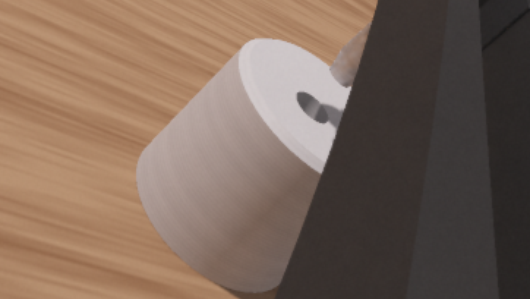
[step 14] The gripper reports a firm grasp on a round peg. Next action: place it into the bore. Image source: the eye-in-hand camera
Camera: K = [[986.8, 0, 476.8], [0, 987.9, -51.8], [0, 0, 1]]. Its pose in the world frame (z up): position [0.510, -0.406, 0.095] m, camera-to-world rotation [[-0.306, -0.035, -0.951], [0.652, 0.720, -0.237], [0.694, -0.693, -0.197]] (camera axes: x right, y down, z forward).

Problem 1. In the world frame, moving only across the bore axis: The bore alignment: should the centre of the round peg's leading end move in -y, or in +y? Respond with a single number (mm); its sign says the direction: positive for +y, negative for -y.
0.7
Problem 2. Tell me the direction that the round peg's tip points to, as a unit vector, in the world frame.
[0.10, -0.03, -1.00]
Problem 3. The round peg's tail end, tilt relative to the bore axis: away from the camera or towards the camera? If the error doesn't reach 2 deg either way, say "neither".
away
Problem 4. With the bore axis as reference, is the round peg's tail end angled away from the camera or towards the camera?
away
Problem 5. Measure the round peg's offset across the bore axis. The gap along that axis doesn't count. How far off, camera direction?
1.6 mm too far from the camera.
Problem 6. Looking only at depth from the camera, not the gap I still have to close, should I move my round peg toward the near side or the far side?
Toward the near side.
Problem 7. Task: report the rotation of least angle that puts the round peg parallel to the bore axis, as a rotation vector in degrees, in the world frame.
[1, 6, 0]
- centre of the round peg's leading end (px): (338, 77)
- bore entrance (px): (312, 107)
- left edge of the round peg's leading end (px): (330, 67)
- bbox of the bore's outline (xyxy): [296, 91, 328, 123]
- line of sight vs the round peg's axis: 73 deg
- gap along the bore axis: 6.2 mm
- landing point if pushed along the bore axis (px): (313, 102)
